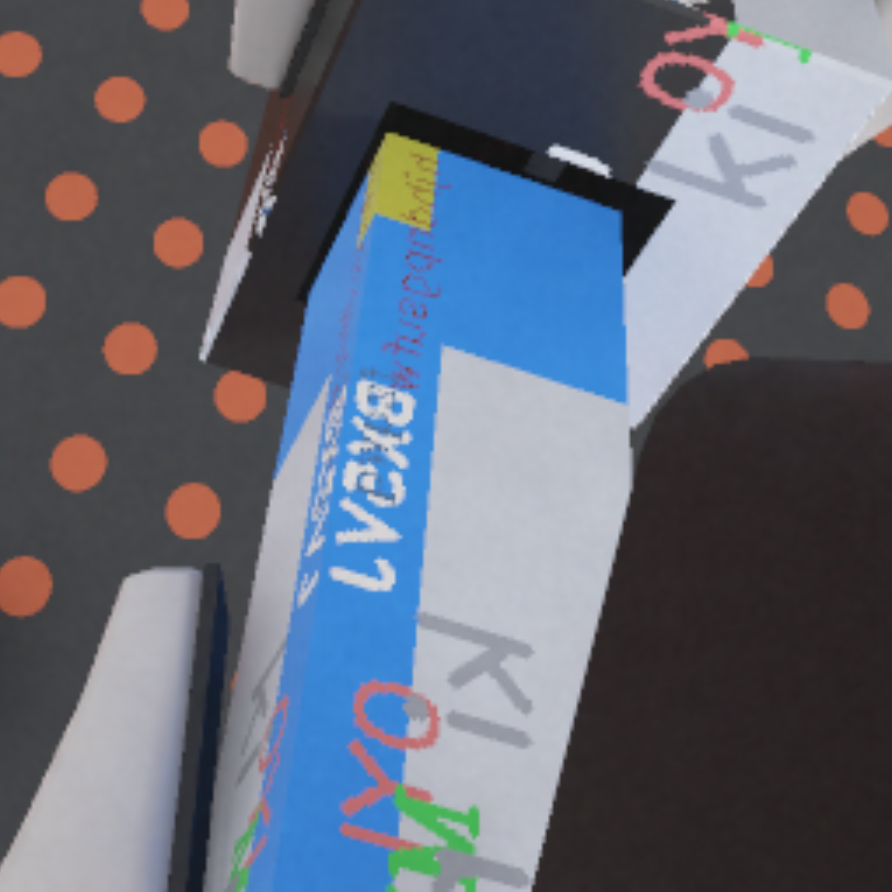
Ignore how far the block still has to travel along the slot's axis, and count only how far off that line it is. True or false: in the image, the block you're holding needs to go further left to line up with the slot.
False
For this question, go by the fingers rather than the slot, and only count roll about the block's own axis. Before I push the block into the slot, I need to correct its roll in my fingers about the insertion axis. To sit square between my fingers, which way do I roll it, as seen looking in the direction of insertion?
Counterclockwise
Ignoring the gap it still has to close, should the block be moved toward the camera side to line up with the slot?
No
